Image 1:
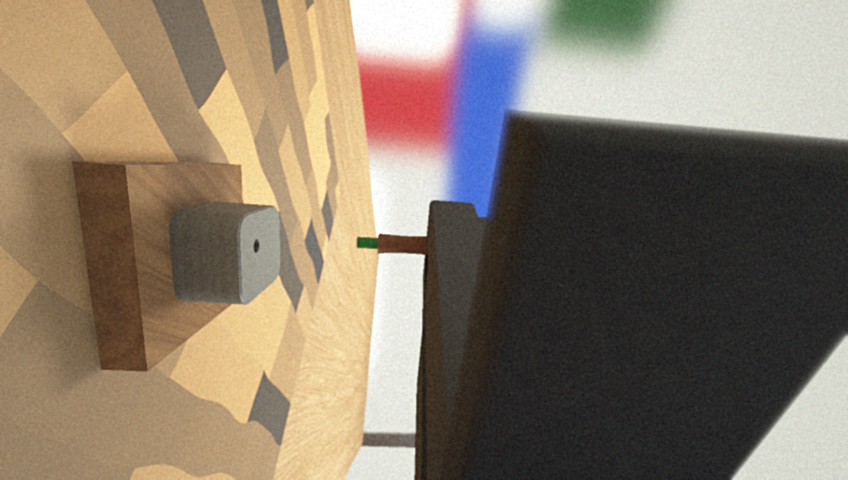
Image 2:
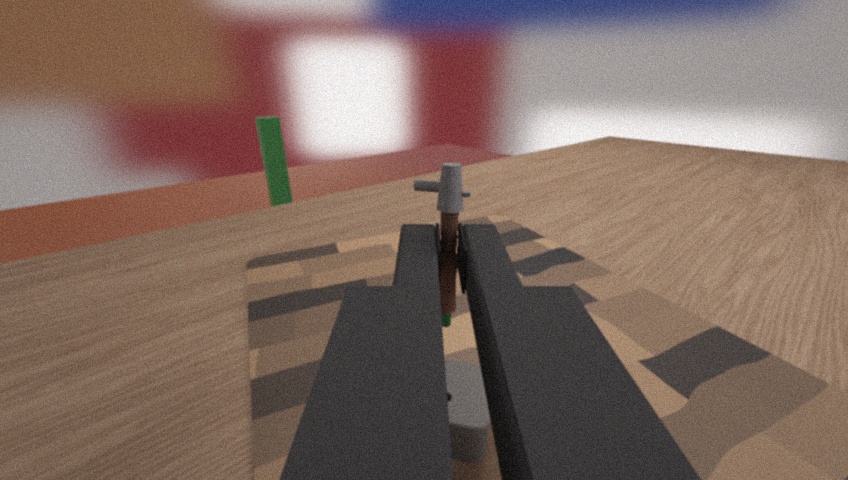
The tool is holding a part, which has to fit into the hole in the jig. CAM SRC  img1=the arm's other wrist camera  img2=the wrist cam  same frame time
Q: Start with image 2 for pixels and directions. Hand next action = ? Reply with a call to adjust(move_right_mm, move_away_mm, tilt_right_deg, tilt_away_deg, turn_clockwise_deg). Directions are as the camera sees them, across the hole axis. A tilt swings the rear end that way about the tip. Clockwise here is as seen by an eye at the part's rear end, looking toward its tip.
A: adjust(1.4, -5.5, 0, -3, 0)
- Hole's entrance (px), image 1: x=256, y=245
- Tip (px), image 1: x=356, y=242
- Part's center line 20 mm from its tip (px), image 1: x=411, y=244
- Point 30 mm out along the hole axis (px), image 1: x=343, y=251
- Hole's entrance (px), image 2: x=446, y=396
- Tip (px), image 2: x=445, y=324
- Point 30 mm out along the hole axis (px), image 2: x=448, y=341
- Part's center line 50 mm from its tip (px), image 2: x=450, y=203
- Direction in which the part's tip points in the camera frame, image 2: [-0.01, 0.93, 0.36]
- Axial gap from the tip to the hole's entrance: 33.7 mm
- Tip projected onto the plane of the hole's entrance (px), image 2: x=443, y=386
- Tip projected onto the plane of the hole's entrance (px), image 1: x=262, y=236
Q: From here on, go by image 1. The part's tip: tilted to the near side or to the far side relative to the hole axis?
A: Near side
